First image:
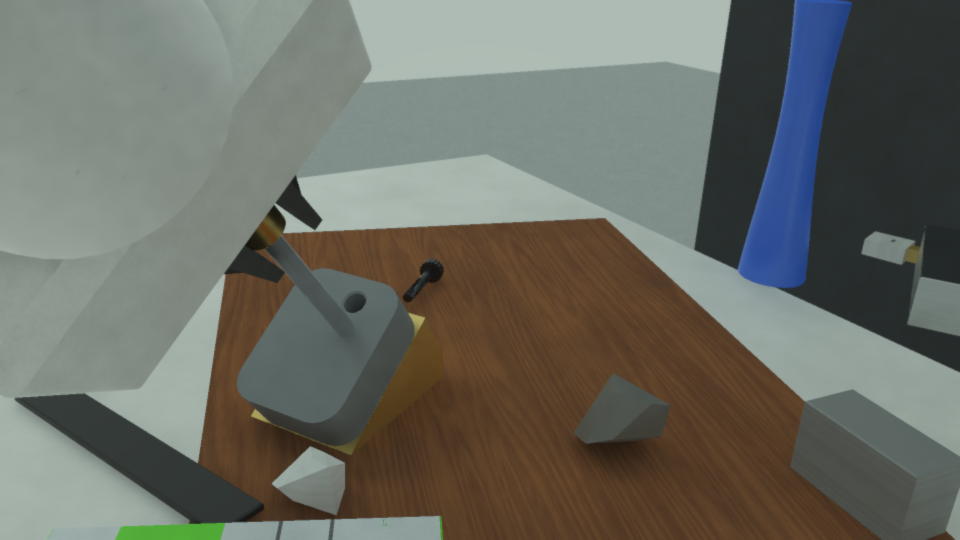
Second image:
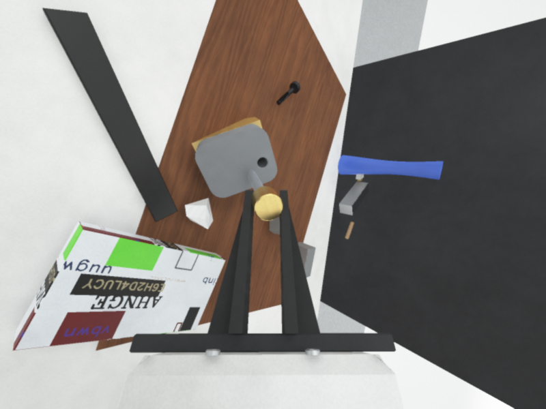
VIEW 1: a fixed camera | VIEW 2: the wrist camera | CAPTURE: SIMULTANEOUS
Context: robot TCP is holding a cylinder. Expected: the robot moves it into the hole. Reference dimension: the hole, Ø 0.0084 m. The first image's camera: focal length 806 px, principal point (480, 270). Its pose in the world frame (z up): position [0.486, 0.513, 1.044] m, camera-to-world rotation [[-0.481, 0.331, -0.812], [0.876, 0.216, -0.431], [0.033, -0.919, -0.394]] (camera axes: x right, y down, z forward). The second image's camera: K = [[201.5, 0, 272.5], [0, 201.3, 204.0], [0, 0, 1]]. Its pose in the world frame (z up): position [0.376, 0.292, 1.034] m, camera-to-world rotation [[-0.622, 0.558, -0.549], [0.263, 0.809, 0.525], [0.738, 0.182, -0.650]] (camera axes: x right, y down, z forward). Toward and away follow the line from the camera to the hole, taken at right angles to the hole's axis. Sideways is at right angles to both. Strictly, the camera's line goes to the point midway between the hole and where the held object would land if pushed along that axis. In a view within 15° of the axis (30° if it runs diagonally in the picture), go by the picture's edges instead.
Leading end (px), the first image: (345, 328)
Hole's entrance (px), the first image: (354, 302)
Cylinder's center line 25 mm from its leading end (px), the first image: (312, 288)
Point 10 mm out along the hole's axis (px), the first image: (343, 287)
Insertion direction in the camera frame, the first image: [0.25, 0.57, 0.79]
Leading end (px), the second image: (251, 173)
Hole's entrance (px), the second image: (262, 162)
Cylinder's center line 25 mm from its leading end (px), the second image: (255, 182)
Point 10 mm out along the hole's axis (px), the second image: (265, 166)
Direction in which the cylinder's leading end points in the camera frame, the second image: [-0.23, -0.39, 0.89]
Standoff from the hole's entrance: 2.1 mm
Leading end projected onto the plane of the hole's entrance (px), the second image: (250, 172)
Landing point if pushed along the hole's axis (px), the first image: (347, 331)
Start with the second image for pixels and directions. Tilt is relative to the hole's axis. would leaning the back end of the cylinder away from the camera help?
yes
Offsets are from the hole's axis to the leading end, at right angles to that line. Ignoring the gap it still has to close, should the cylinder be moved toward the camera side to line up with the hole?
Yes
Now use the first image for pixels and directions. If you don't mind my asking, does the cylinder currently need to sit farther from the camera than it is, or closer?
farther
